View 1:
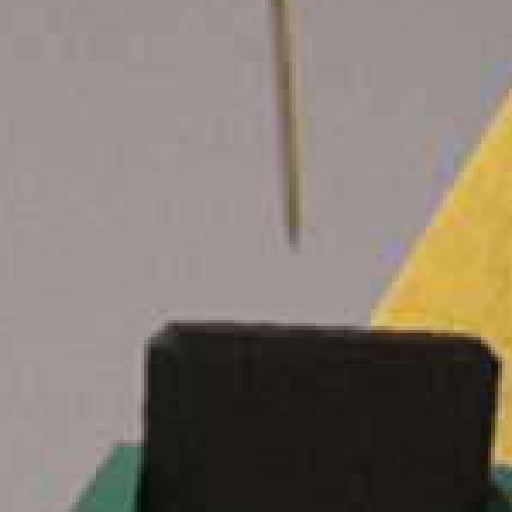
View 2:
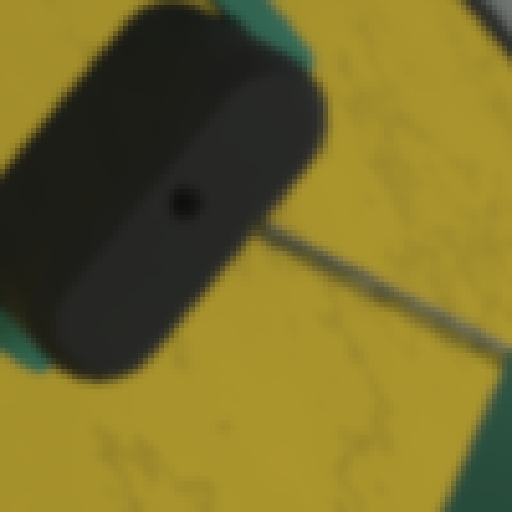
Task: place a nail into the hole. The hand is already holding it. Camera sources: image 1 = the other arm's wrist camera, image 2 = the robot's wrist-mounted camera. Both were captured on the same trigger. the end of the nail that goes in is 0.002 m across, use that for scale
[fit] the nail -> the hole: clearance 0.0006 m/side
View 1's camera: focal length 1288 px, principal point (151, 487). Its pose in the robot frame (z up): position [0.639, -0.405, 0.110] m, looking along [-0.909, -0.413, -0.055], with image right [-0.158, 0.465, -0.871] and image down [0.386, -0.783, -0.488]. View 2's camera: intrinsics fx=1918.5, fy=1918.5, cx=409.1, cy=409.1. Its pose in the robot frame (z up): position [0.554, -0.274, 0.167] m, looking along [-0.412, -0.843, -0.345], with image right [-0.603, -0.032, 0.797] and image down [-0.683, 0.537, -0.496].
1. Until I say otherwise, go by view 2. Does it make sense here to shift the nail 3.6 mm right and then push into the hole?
Not yet. That move goes the wrong way. Tilt the nail's back end 12° left and 2° up in the image, pivoting on its tip. Shift the nail 3.6 mm left. Then push it straight in.
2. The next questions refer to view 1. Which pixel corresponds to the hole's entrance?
(314, 332)
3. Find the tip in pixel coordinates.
(294, 253)
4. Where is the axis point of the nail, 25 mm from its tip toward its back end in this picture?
(278, 17)
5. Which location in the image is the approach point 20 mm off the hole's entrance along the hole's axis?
(328, 140)
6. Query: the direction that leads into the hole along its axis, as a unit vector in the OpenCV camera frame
[-0.04, 0.97, 0.23]
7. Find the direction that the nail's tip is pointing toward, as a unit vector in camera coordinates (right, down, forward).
[0.07, 1.00, 0.06]
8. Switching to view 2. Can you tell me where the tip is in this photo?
(250, 224)
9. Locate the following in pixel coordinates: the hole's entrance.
(184, 203)
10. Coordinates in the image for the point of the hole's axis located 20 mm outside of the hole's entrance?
(260, 265)
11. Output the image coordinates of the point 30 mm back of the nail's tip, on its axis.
(447, 327)
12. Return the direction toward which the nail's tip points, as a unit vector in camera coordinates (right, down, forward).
[-0.61, -0.35, 0.71]
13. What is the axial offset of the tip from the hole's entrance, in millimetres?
8.2 mm
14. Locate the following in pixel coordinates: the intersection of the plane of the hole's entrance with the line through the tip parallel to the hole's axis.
(219, 200)
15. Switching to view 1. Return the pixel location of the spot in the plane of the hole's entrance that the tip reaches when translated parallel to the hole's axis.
(289, 328)
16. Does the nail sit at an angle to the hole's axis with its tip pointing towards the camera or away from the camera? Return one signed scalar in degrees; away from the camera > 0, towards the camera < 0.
-9
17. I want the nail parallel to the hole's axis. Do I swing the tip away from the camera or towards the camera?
Away
